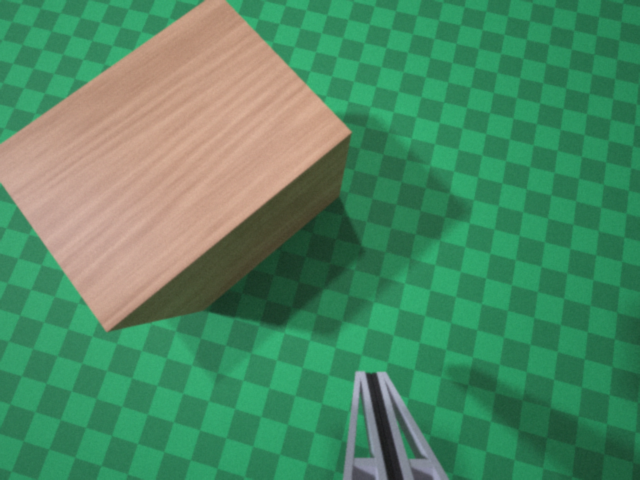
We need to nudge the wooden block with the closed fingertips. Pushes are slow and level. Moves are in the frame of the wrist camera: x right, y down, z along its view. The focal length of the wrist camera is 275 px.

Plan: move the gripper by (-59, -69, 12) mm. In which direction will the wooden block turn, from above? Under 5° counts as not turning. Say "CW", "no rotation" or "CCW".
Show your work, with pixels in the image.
The push goes from (370, 378) to (196, 167).
In the image, it goes mostly up.
The center of mass is at (208, 181). Projected to the push's height, it's at (194, 168).
The push's line passes through the center of mass.
Pushing up, through the center of mass, slides it with almost no turn.
Answer: no rotation

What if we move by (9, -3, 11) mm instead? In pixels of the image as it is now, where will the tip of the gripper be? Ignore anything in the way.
(391, 353)

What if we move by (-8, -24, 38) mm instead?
(336, 282)
